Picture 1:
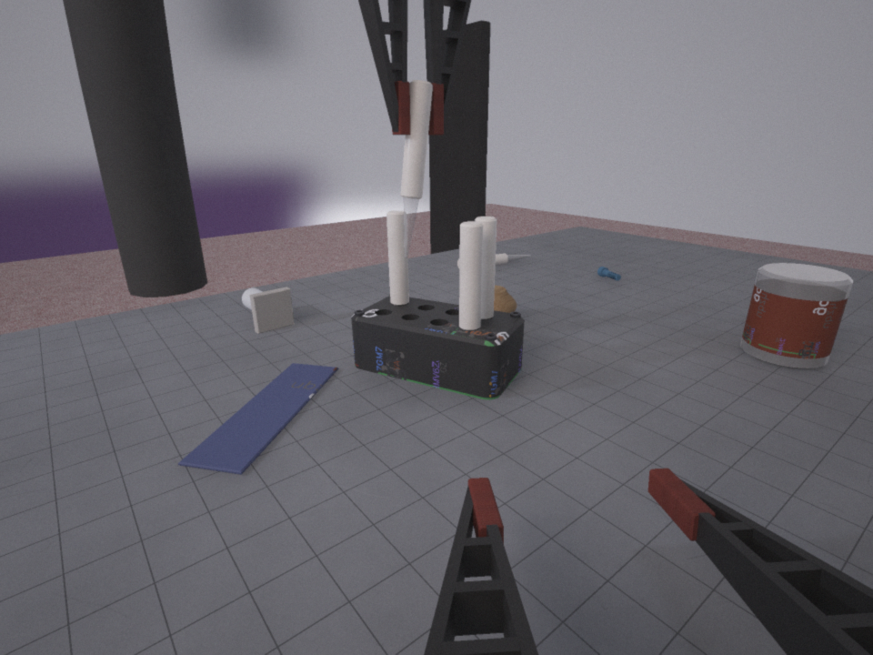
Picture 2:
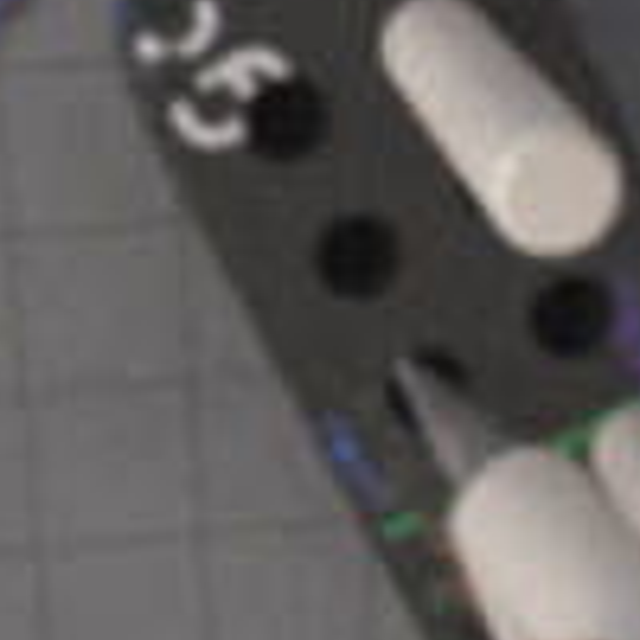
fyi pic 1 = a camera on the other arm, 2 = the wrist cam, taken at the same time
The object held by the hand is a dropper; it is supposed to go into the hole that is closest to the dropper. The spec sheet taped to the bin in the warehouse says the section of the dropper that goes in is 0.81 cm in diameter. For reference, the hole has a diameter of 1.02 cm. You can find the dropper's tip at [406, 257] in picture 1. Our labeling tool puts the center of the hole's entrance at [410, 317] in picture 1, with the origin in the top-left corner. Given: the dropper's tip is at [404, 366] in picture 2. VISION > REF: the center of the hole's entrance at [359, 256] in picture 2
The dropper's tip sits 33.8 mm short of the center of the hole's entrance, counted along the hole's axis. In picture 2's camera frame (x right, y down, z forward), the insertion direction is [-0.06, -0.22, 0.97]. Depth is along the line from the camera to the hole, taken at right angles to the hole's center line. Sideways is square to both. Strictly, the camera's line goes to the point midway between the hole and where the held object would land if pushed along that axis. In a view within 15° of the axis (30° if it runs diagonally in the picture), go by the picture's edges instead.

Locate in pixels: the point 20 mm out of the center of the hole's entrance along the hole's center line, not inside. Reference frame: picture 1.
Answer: [409, 282]
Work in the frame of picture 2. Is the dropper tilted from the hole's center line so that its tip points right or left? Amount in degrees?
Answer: 7.2° left
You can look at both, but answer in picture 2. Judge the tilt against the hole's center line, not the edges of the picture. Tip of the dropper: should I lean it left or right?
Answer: Right.
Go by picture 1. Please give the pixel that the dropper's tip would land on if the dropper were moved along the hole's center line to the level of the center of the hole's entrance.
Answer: [408, 317]
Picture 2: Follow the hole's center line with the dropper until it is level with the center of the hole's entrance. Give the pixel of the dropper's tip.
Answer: [349, 250]
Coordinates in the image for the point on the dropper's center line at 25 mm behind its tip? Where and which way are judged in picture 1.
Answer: [410, 209]
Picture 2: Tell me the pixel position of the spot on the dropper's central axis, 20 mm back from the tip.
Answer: [477, 452]
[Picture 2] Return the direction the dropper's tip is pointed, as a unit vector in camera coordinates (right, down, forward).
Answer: [-0.19, -0.21, 0.96]
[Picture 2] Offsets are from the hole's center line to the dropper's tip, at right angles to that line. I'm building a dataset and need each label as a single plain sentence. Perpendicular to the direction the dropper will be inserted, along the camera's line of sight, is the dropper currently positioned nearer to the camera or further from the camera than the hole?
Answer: It is positioned nearer to the camera.
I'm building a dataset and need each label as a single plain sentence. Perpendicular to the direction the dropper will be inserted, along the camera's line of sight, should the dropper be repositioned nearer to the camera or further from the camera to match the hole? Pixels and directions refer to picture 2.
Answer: It should be repositioned further from the camera.
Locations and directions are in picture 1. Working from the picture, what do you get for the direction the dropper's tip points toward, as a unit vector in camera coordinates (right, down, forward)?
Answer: [-0.10, 0.95, 0.29]
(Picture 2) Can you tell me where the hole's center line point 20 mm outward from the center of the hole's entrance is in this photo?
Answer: [390, 321]
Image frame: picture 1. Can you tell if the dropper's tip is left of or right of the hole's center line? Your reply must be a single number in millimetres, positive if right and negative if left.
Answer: -1.3
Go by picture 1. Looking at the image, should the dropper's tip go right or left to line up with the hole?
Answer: right
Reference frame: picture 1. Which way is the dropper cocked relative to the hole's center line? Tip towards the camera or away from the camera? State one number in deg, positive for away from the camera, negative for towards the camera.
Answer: -4.2
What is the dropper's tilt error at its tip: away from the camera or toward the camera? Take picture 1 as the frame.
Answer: The tip is off by 4.2° toward the camera.
